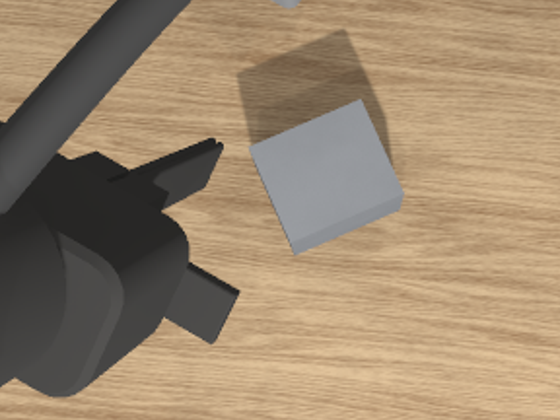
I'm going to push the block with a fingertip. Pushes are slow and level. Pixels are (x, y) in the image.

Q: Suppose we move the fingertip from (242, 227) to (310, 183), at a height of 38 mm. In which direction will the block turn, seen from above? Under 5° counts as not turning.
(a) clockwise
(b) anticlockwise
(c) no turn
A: c
